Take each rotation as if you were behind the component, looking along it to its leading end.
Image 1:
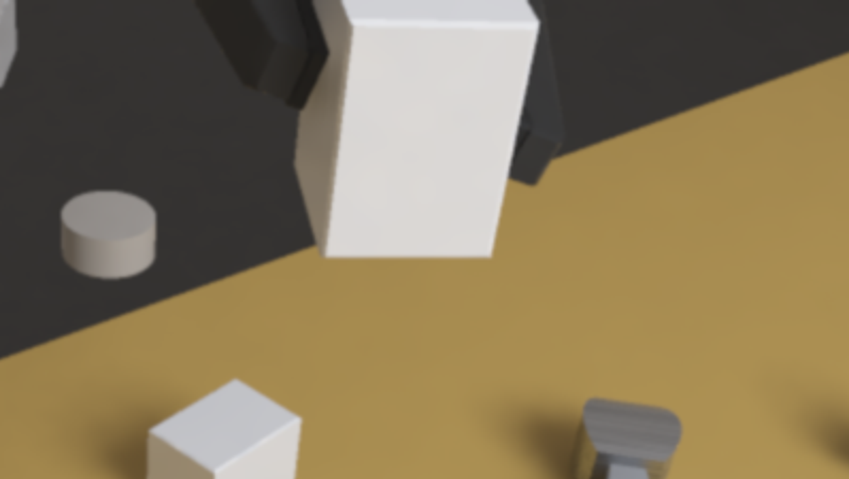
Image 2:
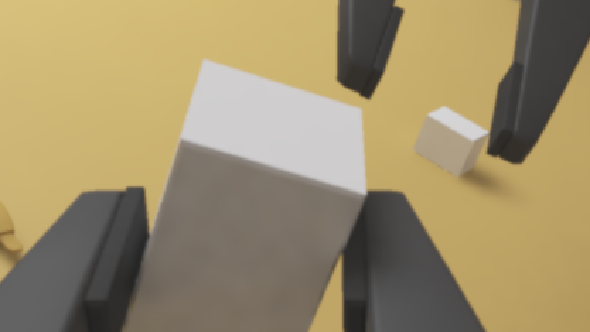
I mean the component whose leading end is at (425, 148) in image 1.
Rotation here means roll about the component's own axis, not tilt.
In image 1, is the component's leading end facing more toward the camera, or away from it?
toward
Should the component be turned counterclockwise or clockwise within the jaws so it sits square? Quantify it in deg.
19 degrees counterclockwise
